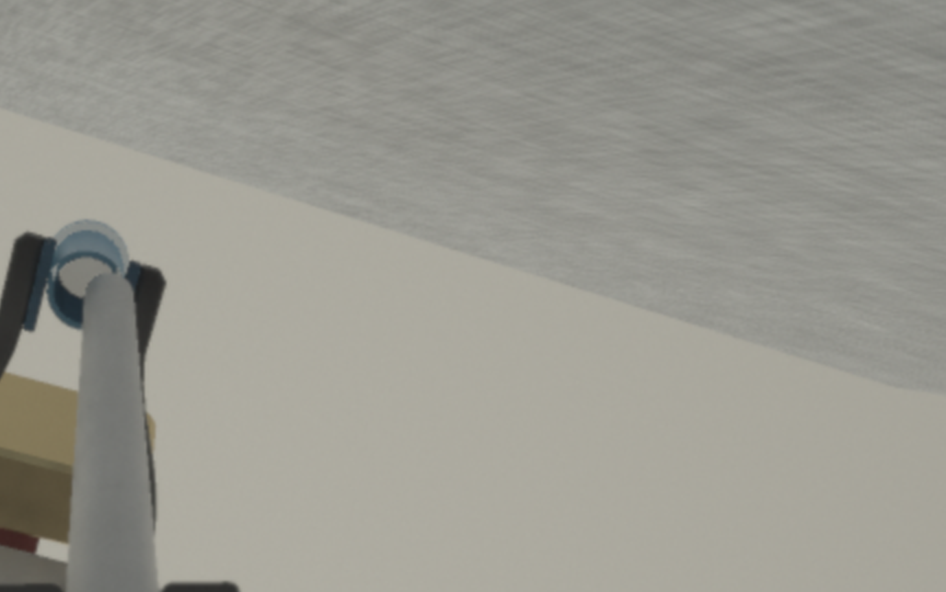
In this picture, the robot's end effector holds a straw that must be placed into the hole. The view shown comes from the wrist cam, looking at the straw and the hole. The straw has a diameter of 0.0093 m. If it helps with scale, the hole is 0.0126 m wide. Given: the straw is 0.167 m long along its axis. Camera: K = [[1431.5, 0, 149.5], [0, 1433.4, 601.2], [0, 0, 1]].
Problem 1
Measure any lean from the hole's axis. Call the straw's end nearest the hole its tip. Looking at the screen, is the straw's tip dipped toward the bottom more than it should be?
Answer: No
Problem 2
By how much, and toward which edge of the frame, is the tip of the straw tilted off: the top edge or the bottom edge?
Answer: 2° toward the top edge
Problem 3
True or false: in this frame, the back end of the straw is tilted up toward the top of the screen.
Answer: False
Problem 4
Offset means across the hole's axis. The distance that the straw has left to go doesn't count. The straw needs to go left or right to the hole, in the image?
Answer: Left
